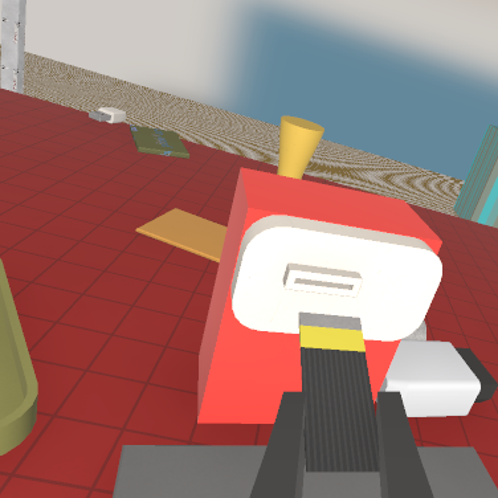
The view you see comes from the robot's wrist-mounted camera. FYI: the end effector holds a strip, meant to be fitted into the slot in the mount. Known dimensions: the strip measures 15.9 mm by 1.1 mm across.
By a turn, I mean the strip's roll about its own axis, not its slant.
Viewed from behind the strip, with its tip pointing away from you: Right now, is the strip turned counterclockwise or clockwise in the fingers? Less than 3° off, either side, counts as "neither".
clockwise
